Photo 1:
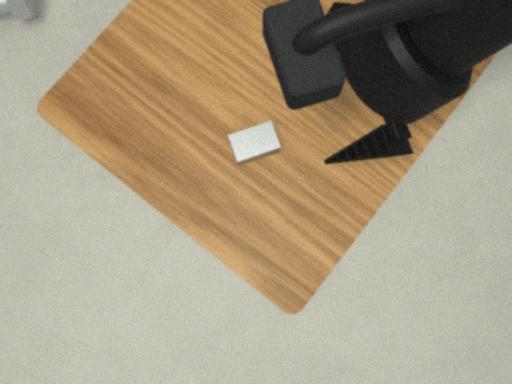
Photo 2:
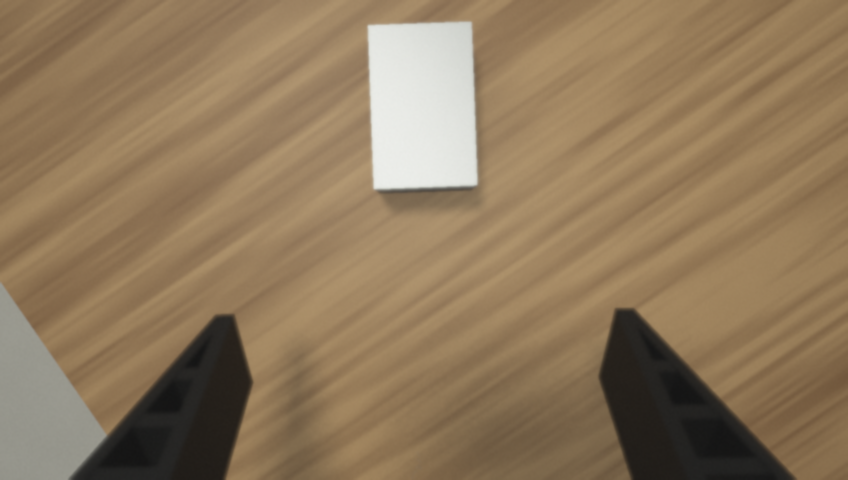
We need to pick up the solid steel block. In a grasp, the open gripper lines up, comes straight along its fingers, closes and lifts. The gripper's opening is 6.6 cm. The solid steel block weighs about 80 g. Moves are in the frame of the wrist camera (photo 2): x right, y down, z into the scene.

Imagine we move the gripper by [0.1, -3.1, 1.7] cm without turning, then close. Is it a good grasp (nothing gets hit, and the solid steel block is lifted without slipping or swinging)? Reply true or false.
true

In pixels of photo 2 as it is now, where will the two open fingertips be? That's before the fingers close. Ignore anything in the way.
[273, 189] and [585, 184]

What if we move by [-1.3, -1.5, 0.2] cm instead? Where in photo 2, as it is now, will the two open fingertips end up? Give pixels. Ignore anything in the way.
[179, 265] and [535, 260]

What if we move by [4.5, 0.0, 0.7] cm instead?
[487, 342] and [826, 337]
